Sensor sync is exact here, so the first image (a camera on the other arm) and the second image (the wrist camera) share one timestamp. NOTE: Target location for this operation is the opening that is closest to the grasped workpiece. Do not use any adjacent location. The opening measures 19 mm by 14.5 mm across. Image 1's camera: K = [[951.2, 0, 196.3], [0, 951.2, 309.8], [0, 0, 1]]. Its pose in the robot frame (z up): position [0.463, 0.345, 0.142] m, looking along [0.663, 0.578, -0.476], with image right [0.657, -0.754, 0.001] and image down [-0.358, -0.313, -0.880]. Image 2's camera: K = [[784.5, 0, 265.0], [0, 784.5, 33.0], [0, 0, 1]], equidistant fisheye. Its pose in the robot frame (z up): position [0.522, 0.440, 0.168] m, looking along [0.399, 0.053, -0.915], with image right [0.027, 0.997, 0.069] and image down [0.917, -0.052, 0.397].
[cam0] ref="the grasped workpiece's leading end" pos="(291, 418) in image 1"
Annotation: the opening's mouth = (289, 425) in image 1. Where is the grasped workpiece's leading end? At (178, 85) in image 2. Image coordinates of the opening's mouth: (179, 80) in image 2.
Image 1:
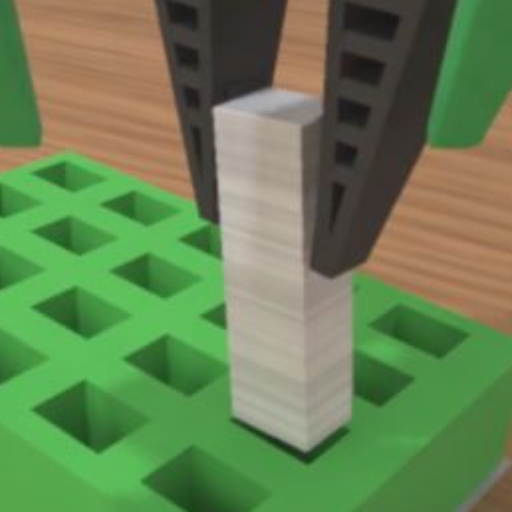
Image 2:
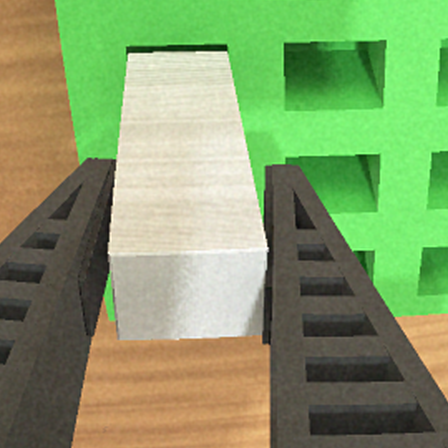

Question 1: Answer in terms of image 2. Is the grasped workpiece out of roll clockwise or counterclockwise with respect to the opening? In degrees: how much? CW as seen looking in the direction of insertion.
clockwise, 3°
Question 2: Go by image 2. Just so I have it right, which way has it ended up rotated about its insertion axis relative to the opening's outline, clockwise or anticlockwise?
Clockwise
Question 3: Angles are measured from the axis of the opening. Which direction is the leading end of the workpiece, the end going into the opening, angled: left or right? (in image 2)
left
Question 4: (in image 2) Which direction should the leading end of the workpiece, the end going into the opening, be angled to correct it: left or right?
right
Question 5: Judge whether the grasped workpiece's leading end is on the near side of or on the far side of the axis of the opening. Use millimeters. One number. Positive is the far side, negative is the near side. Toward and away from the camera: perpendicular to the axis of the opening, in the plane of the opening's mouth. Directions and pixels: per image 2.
0.3
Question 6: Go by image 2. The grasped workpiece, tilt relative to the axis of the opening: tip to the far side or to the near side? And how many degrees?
far side, 5°
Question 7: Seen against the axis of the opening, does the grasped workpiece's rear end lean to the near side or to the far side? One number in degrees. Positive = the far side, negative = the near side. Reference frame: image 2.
-5
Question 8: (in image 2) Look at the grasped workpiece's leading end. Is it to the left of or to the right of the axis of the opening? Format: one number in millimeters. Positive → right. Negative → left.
0.1
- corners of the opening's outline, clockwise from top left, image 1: (228, 420), (273, 389), (351, 430), (308, 465)
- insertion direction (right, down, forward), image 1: [-0.05, 0.85, 0.52]
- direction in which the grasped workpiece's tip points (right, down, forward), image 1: [0.07, 0.88, 0.48]
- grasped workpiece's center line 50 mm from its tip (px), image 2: (186, 242)
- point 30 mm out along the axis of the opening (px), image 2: (159, 167)
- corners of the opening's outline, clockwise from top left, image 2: (125, 46), (227, 43), (231, 112), (133, 114)
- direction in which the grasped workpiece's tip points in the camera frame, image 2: [-0.12, -0.35, 0.93]
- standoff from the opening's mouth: 1.6 mm
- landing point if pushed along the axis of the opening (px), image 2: (179, 81)
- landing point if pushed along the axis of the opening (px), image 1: (290, 424)
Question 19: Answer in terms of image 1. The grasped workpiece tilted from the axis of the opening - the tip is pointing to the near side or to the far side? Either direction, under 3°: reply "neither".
neither
